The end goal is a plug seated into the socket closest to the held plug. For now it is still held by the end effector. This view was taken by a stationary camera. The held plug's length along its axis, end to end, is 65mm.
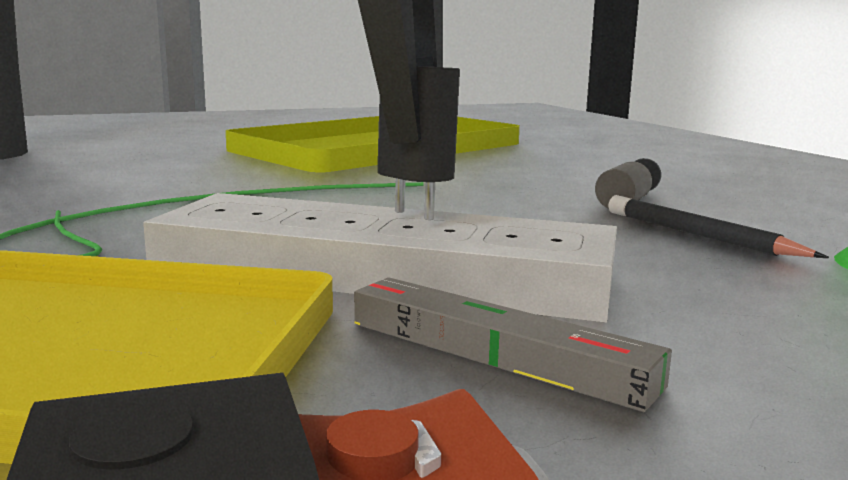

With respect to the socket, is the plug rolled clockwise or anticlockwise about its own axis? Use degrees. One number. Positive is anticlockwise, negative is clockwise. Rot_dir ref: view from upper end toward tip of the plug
-30.1
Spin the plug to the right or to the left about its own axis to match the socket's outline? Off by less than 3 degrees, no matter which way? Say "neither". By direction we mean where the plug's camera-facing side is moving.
right
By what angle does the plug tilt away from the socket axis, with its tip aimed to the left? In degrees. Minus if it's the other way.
1.3
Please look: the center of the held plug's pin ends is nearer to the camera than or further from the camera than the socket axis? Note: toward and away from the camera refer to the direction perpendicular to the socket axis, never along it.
further
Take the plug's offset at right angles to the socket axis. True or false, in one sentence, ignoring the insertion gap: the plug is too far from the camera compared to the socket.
True, it is too far from the camera.
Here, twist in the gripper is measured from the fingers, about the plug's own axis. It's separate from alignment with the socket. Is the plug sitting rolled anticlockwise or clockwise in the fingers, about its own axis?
clockwise
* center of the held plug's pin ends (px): x=413, y=215
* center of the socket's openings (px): x=428, y=228
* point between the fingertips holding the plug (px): x=418, y=138
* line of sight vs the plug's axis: 78.4 degrees
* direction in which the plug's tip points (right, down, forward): [-0.04, 0.97, 0.23]
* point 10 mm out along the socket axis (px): x=429, y=206
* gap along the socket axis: 3.3 mm
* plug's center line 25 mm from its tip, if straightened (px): x=414, y=160
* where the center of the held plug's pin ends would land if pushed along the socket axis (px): x=413, y=222
